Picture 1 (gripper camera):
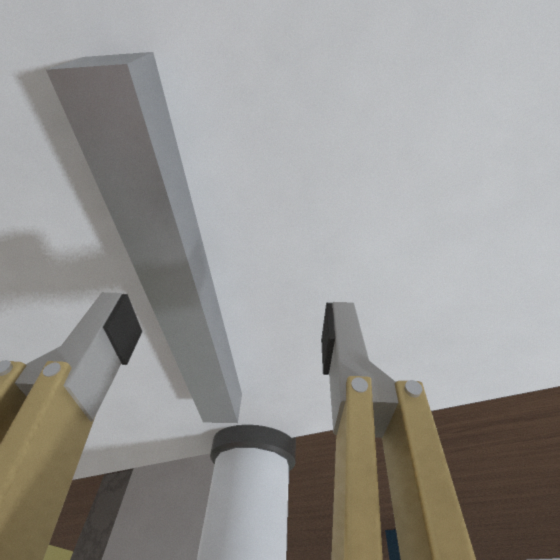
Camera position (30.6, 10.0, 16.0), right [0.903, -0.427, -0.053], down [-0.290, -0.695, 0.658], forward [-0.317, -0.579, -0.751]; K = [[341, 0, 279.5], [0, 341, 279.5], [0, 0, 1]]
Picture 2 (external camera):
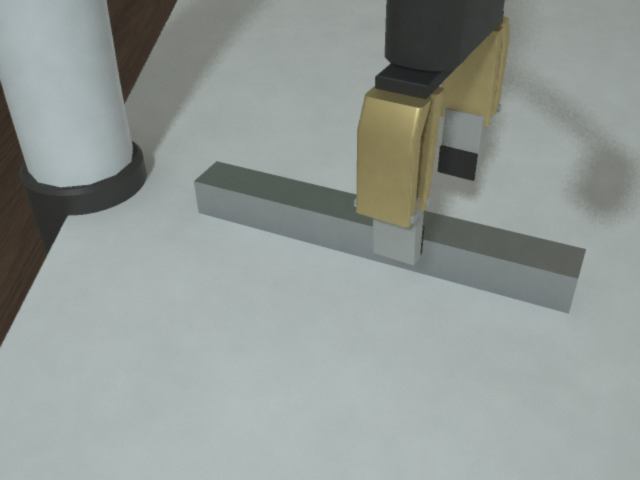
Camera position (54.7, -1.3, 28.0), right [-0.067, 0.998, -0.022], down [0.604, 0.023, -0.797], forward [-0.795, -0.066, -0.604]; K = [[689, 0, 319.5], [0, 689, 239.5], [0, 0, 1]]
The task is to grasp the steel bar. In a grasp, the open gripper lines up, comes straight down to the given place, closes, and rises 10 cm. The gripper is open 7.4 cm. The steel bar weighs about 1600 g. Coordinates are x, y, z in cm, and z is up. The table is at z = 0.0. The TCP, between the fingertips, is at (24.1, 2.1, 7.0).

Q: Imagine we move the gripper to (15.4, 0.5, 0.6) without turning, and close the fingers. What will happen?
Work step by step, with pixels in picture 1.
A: Open fingertips: (85, 292) and (198, 296)
Their height above the table: 0.6 cm
Way in: a finger hits the steel bar at (190, 307).
Answer: A finger hits the steel bar on the way in.

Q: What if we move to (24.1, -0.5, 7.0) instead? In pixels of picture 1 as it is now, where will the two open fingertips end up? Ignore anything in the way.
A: (176, 351) and (345, 359)

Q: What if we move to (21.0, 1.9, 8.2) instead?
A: (68, 357) and (252, 366)

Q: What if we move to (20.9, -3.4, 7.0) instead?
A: (159, 397) and (301, 404)

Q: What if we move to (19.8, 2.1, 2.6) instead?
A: (105, 274) and (243, 279)

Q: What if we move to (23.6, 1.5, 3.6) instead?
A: (161, 273) and (313, 279)

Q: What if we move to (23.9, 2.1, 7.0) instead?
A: (131, 314) and (317, 322)

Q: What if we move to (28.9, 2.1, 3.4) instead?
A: (251, 224) and (425, 229)

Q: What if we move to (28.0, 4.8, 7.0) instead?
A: (173, 228) and (410, 236)
